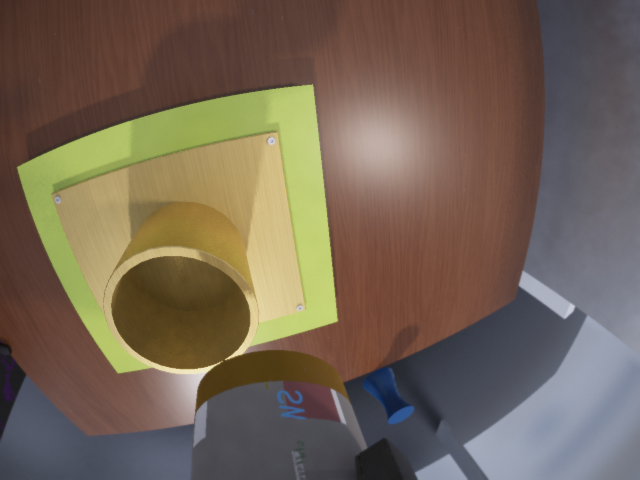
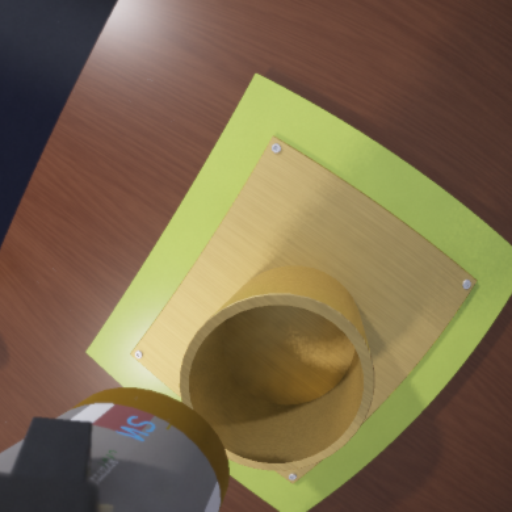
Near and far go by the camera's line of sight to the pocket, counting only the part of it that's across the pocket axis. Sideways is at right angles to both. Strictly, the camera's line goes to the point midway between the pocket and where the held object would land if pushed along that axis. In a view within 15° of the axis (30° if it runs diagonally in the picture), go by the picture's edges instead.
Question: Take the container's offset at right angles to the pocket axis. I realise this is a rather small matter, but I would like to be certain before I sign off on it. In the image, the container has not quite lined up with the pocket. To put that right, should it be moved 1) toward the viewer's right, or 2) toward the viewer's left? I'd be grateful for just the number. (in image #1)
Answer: 2

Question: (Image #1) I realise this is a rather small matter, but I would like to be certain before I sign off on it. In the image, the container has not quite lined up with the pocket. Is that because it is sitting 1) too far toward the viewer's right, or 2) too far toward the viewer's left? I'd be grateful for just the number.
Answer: 1

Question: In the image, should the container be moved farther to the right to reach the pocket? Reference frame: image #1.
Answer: No

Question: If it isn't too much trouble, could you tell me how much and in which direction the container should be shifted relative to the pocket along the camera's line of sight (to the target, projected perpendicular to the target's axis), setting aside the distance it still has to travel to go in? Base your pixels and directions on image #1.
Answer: 11.9 mm toward the camera

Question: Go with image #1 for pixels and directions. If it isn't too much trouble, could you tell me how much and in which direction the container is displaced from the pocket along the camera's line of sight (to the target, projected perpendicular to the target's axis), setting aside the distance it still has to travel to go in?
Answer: 11.9 mm away from the camera

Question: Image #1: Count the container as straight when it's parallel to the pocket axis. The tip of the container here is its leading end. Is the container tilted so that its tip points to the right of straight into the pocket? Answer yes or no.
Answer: yes
